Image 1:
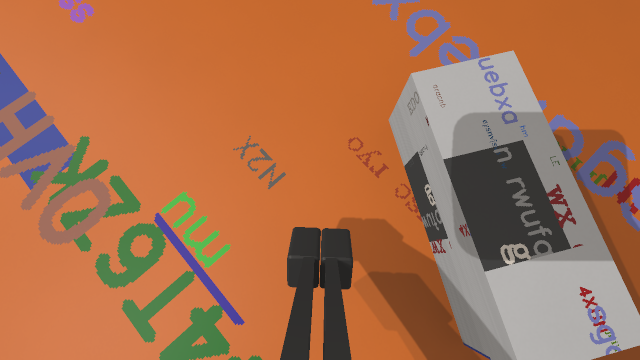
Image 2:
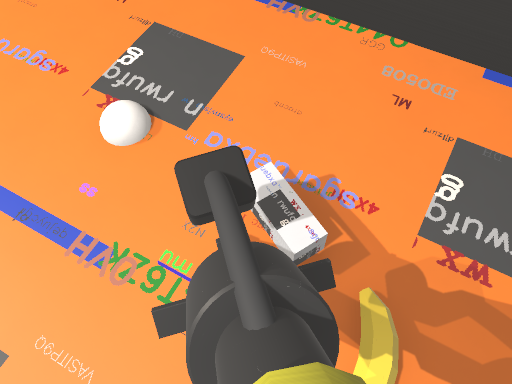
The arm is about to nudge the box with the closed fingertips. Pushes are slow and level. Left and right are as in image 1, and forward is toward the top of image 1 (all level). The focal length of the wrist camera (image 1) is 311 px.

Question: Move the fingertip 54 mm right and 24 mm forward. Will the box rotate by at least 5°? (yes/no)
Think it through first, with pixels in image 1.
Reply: The push goes from (320, 241) to (489, 166).
In image 1, it goes mostly right.
The center of mass is at (487, 203). Projected to the push's height, it's at (497, 199).
The push's line passes above the center of mass.
Pushing right, above the center of mass, turns it clockwise.
Answer: yes
